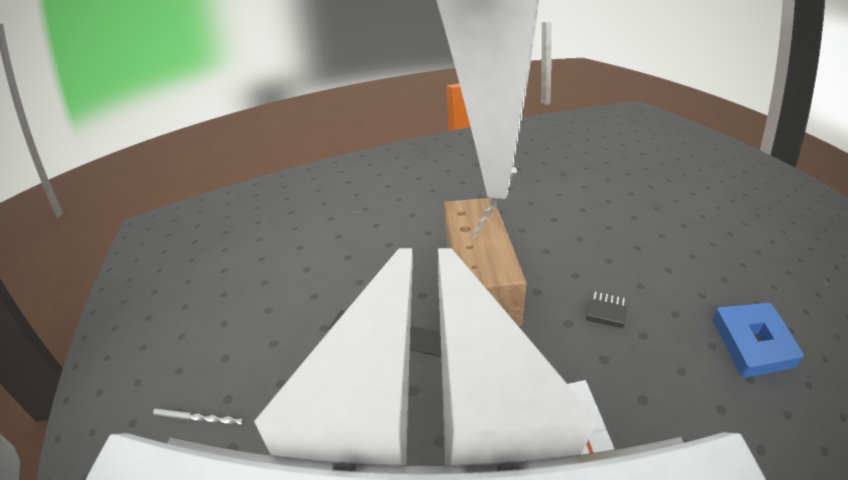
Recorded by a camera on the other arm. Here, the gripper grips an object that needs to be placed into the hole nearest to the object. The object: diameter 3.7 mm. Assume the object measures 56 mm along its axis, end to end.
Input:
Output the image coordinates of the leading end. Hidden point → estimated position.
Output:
(473, 236)
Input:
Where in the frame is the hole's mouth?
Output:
(469, 246)
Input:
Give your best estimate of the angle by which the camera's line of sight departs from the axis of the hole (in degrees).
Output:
55
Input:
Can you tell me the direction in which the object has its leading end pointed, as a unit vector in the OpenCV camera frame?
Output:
[-0.24, 0.54, 0.80]
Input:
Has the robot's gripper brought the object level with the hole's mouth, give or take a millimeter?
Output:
no
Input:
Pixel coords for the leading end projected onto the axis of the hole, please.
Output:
(469, 240)
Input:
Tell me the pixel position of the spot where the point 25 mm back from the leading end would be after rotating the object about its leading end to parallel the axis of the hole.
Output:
(472, 196)
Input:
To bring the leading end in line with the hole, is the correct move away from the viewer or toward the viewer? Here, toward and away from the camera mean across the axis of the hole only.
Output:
toward
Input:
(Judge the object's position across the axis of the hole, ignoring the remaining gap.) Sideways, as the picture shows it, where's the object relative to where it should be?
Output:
Too far right
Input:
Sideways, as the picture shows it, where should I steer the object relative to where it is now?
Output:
Further left
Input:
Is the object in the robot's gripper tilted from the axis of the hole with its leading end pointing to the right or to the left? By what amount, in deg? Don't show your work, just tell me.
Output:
20 degrees left
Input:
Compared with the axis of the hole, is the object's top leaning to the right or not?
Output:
yes
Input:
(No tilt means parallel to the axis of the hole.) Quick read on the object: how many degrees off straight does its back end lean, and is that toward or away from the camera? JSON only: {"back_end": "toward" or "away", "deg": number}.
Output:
{"back_end": "toward", "deg": 21}
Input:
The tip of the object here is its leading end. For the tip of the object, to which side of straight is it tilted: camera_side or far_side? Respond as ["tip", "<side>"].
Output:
["tip", "far_side"]
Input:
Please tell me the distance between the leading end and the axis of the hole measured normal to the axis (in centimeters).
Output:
0.49
